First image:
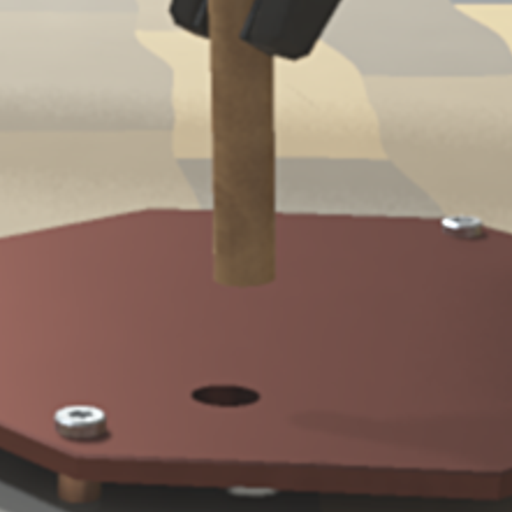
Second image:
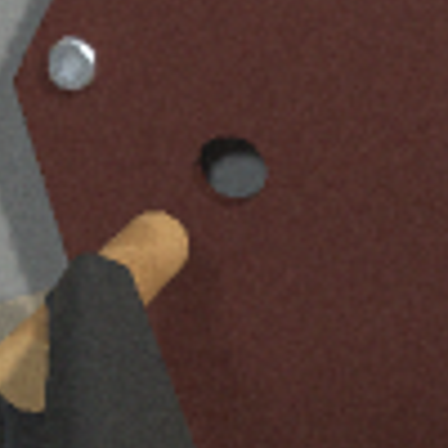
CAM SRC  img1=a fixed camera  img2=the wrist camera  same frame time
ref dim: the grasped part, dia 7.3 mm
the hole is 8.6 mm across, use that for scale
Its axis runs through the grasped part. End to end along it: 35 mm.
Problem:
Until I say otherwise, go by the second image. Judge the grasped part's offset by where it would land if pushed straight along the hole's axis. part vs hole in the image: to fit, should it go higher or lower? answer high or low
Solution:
high
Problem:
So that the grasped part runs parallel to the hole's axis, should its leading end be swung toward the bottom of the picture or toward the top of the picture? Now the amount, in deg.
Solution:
2.8 degrees up
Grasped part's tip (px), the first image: [245, 278]
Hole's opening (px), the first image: [225, 395]
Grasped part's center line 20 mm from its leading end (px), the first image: [242, 106]
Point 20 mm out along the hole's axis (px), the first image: [232, 233]
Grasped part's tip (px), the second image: [156, 244]
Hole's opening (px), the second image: [228, 171]
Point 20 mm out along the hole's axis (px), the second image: [178, 236]
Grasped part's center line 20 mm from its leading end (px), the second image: [88, 312]
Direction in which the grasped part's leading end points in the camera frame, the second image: [0.44, -0.42, 0.79]
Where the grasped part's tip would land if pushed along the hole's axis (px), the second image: [197, 193]
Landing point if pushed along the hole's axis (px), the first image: [239, 407]
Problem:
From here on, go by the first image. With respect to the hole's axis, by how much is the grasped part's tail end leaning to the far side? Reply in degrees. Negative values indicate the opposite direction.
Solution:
-0.5
